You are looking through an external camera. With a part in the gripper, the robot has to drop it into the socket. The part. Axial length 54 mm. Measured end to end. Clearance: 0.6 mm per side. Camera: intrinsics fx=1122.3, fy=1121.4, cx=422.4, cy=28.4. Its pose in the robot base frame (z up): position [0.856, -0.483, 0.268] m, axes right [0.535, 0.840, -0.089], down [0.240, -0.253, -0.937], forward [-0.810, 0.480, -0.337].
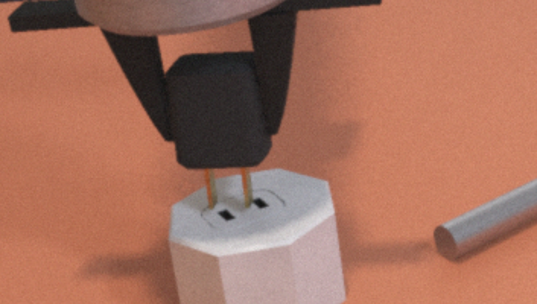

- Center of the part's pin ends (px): [231, 205]
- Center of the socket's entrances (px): [243, 209]
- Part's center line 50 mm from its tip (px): [214, 68]
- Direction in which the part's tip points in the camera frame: [0.07, 0.96, 0.26]
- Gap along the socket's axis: 1.9 mm
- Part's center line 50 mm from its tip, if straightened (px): [209, 72]
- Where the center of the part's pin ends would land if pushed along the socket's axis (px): [232, 210]
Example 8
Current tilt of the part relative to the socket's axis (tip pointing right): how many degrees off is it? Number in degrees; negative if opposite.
-2.2
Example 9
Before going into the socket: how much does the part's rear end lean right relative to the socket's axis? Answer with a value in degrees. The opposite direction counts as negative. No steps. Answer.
2.2
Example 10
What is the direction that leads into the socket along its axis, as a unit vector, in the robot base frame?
[0.00, 0.00, -1.00]
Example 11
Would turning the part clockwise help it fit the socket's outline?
No.
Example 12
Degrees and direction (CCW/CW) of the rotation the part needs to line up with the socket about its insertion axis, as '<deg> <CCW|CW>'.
36.0 CCW
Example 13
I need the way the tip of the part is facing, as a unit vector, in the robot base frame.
[0.06, -0.06, -1.00]
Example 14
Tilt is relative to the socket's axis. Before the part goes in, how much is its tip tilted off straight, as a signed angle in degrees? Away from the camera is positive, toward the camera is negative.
-4.2°
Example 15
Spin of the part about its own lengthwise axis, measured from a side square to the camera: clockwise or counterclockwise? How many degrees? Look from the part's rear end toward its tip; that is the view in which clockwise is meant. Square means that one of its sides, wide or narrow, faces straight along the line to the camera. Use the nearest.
Clockwise, 16.0°
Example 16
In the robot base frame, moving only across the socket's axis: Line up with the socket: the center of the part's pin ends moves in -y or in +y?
+y
